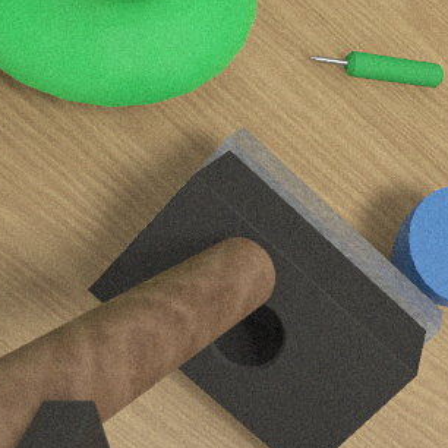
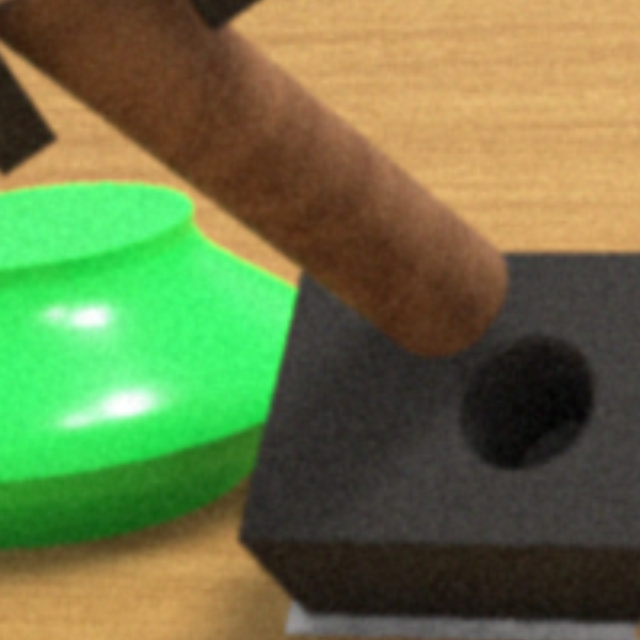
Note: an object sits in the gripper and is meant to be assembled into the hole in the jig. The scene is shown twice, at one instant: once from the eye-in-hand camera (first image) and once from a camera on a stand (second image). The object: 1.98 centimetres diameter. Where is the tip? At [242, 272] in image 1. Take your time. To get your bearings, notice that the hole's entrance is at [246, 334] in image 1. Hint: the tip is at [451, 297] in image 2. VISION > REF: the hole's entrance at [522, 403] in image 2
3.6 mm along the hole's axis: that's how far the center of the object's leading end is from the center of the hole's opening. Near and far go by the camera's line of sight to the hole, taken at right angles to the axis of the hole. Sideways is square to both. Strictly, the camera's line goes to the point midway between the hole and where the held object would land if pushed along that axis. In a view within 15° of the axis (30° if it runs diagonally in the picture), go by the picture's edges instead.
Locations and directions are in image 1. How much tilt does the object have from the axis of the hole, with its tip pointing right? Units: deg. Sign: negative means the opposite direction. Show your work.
Tip at [242, 272]
50 mm back along its center line: [122, 348]
If it were straight, that would be at [163, 366]
The difference has a component of 43.9 px left
At about 4.98 px/mm, that's 43.9 / 4.98 = 8.8 mm
Its back end leans asin(8.8 / 50) = 10° that way, so its tip points right
=> 10
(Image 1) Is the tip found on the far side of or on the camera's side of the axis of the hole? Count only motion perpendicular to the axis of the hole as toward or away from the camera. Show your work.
Image 1: tip at [242, 272], hole at [246, 334]
Image 2: tip at [451, 297], hole at [522, 403]
Let g be the gap along the axis, d the offset away from image 1's camera, and s the offset to the right in image 1
s ≈ -10.9 mm
In image 1 it looks -12.7 mm out along the axis: 0.53 g + 0.85 d + 0.04 s = -12.7
In image 2 it looks 18.6 mm out along the axis: 0.55 g - 0.68 d - 0.48 s = 18.6
Solving: g = 3.7 mm, d = -16.7 mm
=> camera's side
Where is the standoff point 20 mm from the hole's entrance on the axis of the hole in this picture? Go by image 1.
[220, 371]
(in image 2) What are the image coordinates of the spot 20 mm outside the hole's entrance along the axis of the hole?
[476, 339]
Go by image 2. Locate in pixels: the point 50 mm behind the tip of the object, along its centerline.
[263, 148]
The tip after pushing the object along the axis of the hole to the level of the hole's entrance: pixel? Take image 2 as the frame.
[459, 309]
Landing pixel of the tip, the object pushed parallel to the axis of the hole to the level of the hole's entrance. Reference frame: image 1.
[247, 267]
